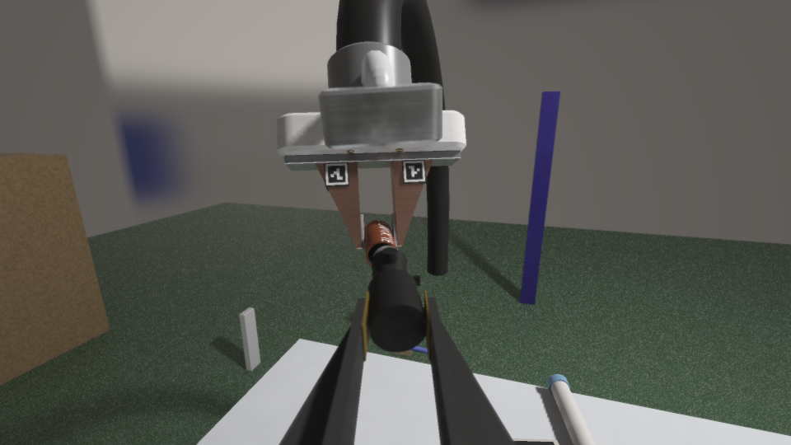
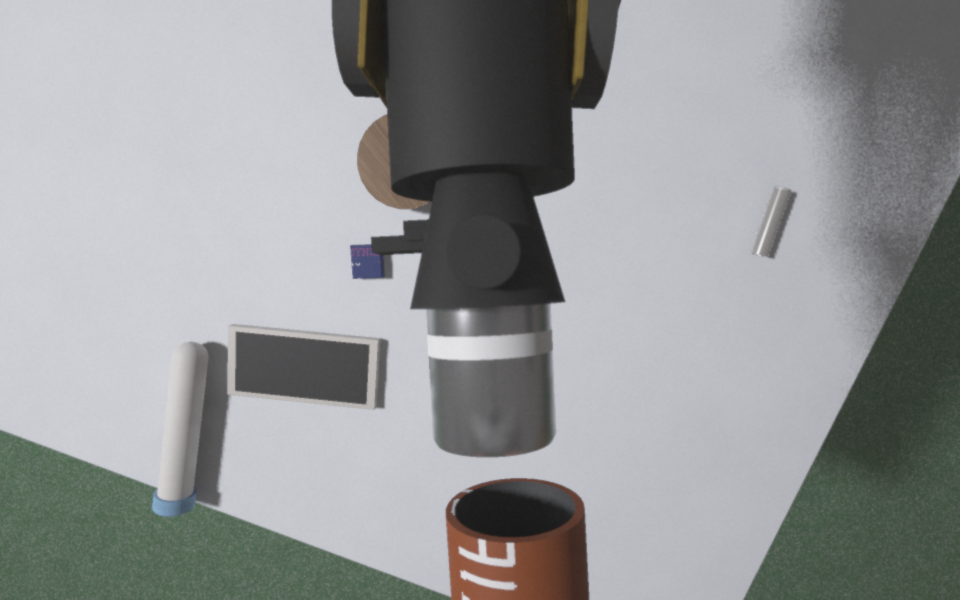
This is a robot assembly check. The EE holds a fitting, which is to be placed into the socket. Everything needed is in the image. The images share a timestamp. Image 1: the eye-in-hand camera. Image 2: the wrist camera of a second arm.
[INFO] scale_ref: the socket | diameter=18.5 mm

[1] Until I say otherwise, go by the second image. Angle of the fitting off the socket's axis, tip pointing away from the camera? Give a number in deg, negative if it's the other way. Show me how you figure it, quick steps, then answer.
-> Tip at [494, 438]
50 mm back along its center line: [478, 87]
If it were straight, that would be at [472, 82]
The difference has a component of 5.0 px away from the camera
At about 2.63 px/mm, that's 5.0 / 2.63 = 1.9 mm
Its back end leans asin(1.9 / 50) = 2° that way, so its tip points toward the camera
=> -2
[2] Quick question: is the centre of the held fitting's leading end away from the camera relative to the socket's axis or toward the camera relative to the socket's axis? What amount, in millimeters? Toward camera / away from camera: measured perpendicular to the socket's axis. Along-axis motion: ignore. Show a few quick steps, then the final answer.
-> The second image: tip at [494, 438], socket at [514, 506]
The first image: tip at [386, 257], socket at [381, 255]
Let g be the gap along the axis, d the offset away from the second image's camera, and s the offset to the right in the second image
s ≈ -2.3 mm
In the second image it looks 9.1 mm out along the axis: 0.9 g + 0.43 d + 0.01 s = 9.1
In the first image it looks 1.8 mm out along the axis: 0.44 g + 0.89 d - 0.11 s = 1.8
Solving: g = 12.2 mm, d = -4.3 mm
=> 4.3 mm toward
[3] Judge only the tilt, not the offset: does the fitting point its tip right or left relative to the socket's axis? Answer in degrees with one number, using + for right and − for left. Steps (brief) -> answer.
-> Tip at [494, 438]
50 mm back along its center line: [478, 87]
If it were straight, that would be at [472, 82]
The difference has a component of 5.1 px right
At about 7.17 px/mm, that's 5.1 / 7.17 = 0.7 mm
Its back end leans asin(0.7 / 50) = 1° that way, so its tip points left
=> -1
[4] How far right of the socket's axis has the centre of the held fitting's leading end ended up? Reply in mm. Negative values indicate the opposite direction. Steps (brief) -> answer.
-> Tip at [494, 438], socket at [514, 506]
Gap along the axis ≈ 12.1 mm
Pushed straight in, it lands at [499, 520]
Its miss has a component of 15.6 px left
Scale that way ≈ 6.71 px/mm
Offset = 15.6 / 6.71 = 2.3 mm
=> -2.3
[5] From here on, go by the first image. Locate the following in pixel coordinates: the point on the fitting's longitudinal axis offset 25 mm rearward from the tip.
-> [390, 279]
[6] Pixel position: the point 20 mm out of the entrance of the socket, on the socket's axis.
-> [384, 270]
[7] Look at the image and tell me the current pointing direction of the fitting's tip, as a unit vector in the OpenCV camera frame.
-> [-0.11, -0.38, 0.92]
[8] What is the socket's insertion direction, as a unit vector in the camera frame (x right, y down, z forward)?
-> [-0.12, -0.34, 0.93]
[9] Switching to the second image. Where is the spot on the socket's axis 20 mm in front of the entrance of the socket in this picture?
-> [506, 377]
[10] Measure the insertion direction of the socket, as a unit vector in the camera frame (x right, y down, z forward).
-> [0.06, 1.00, 0.06]
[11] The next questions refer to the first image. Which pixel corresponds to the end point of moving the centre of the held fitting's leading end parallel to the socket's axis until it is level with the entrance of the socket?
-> [385, 249]
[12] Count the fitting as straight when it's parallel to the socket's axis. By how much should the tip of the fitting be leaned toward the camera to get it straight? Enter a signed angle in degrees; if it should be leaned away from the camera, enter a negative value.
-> -2°
